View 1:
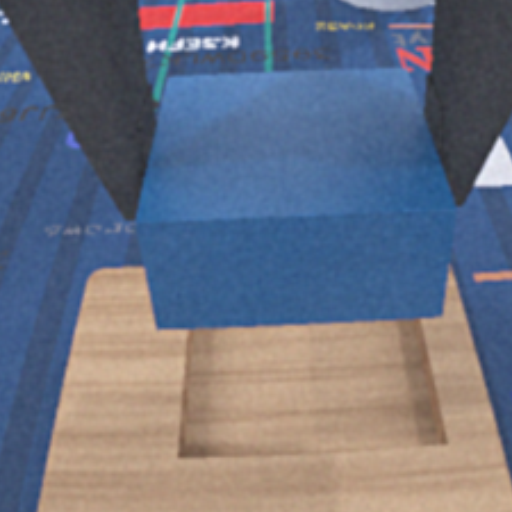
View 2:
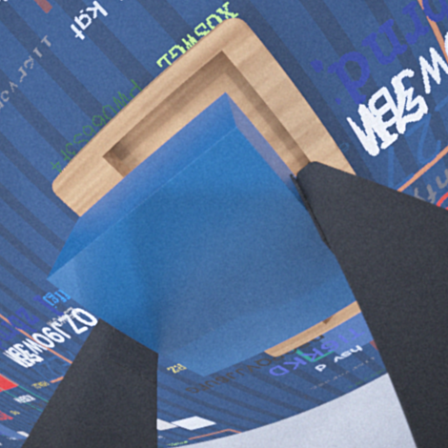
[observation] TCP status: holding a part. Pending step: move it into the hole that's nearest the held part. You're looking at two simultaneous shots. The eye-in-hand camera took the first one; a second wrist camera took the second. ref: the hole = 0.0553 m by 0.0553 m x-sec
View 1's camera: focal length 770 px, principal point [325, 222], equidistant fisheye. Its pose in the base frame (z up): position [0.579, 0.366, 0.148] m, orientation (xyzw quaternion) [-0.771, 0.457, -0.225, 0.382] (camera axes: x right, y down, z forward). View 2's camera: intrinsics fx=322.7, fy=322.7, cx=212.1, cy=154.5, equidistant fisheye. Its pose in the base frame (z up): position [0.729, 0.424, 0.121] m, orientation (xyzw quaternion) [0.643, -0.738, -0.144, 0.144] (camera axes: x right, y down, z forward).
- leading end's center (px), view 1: [294, 235]
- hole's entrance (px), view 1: [306, 354]
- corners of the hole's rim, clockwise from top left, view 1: [192, 278], [409, 269], [448, 444], [177, 458]
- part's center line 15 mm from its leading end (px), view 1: [292, 172]
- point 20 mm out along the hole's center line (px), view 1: [304, 289]
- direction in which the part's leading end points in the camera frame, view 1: [0.00, 0.79, 0.61]
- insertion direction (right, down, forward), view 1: [0.00, 0.79, 0.61]
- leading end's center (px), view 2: [211, 228]
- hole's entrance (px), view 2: [211, 163]
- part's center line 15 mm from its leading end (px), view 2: [213, 268]
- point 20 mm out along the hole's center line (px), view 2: [213, 192]
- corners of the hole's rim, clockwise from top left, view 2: [101, 156], [221, 50], [317, 170], [203, 250]
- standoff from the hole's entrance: 35 mm
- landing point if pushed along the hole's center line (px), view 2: [209, 168]
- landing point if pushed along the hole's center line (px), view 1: [298, 357]
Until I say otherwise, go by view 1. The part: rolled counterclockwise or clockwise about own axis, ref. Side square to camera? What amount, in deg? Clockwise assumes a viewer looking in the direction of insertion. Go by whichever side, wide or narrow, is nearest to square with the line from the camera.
1° counterclockwise
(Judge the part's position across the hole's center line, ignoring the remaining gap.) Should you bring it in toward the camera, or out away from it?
Out away from it
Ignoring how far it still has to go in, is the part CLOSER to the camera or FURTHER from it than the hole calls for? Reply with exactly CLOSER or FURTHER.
CLOSER
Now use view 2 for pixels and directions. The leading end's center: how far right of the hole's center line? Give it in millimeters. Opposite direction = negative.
-1
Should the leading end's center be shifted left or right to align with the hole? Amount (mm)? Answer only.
1 mm right
